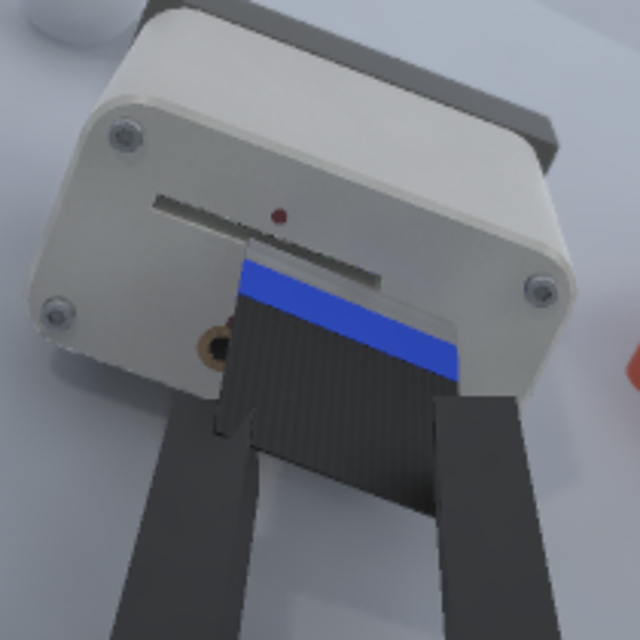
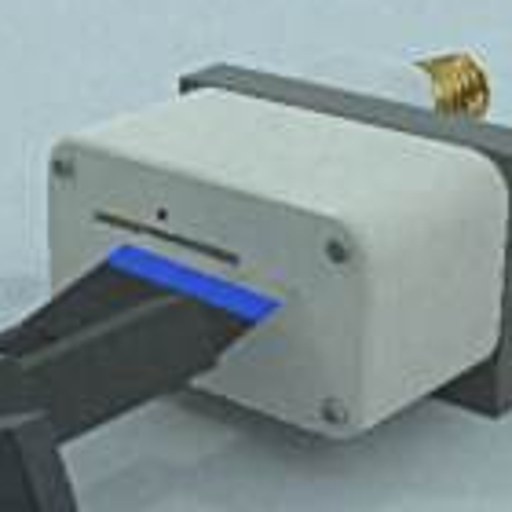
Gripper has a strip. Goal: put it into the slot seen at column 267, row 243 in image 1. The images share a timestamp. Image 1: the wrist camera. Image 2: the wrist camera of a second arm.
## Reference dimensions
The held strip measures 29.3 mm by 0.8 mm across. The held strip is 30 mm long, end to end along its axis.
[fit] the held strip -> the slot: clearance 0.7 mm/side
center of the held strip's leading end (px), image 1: (353, 283)
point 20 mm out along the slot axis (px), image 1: (252, 331)
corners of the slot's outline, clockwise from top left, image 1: (157, 194), (382, 278), (376, 291), (151, 208)
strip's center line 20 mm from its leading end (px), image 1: (346, 405)
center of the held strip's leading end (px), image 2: (215, 261)
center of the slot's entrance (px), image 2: (162, 238)
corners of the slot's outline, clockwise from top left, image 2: (93, 210), (237, 256), (237, 268), (93, 221)
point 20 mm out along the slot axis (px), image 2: (77, 274)
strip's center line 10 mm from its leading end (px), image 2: (176, 291)
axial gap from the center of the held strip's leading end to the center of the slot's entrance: 1.2 mm
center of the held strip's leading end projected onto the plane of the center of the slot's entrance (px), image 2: (220, 259)
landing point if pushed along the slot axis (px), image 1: (353, 278)
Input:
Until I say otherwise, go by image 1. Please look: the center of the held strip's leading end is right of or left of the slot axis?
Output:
right
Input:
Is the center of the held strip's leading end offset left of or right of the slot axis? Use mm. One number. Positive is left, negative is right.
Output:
-11.3
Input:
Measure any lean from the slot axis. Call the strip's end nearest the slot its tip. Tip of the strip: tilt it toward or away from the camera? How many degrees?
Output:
Away, 11°
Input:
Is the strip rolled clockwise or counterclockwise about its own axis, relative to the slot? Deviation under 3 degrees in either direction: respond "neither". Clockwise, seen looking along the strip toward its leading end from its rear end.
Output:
clockwise
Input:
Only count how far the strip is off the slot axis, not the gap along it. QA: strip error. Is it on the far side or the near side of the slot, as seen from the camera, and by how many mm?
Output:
Far side, 3.7 mm
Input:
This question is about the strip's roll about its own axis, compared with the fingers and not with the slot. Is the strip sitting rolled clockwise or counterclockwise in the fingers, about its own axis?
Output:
clockwise
